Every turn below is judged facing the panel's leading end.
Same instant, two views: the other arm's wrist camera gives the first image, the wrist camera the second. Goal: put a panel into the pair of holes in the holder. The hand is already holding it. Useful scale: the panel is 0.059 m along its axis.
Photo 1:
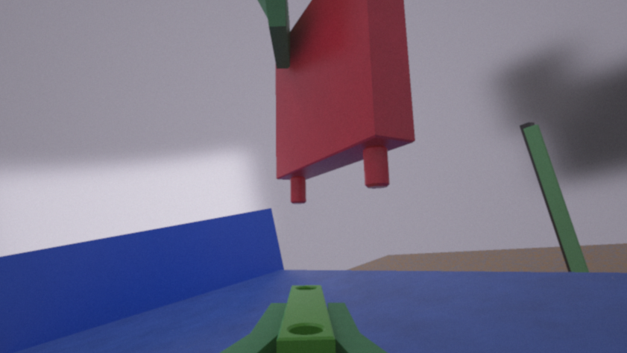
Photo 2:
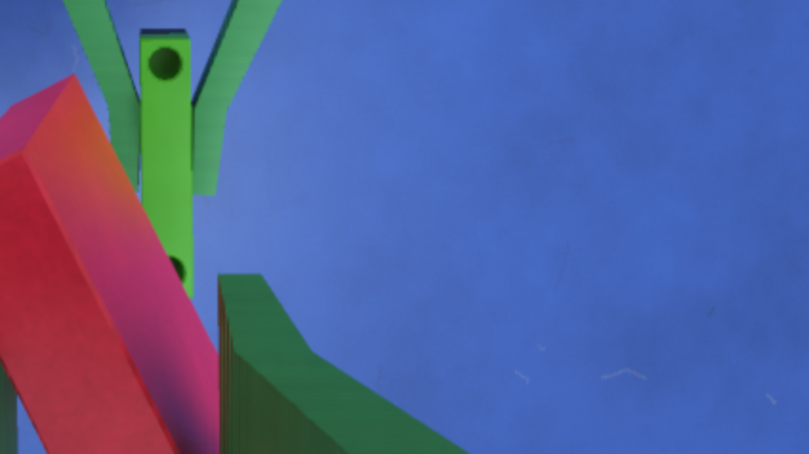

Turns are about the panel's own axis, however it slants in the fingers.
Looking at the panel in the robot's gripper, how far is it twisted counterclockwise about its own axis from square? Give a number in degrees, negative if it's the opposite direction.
-26
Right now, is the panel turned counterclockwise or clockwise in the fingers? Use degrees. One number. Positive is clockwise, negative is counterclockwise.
+26
